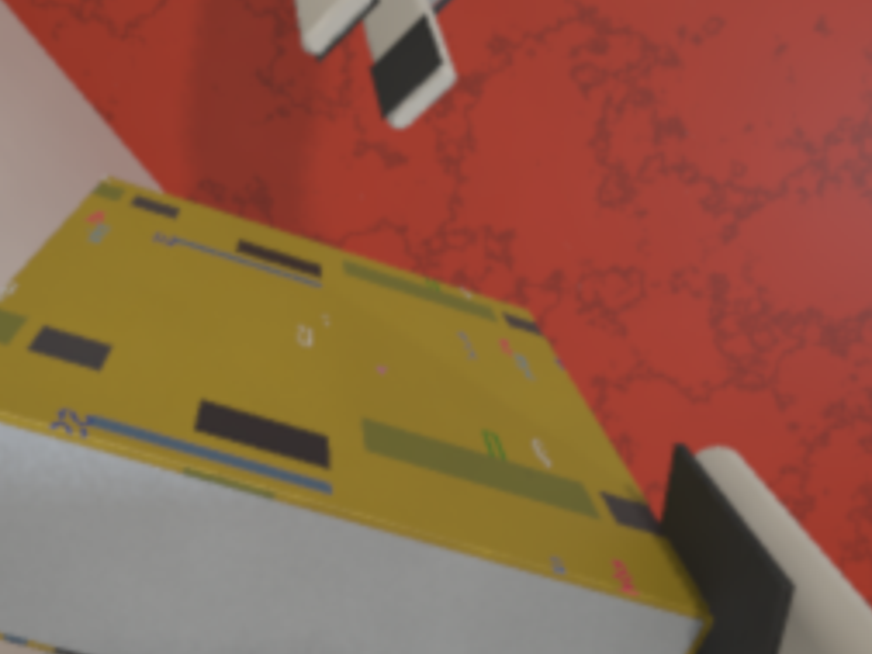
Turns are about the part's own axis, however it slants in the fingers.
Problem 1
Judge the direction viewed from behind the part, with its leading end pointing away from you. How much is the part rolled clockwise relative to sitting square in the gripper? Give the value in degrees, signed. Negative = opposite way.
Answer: 17.4
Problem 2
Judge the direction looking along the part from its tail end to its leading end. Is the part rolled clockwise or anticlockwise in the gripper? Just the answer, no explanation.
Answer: Clockwise
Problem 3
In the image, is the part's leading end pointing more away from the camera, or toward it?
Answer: Away
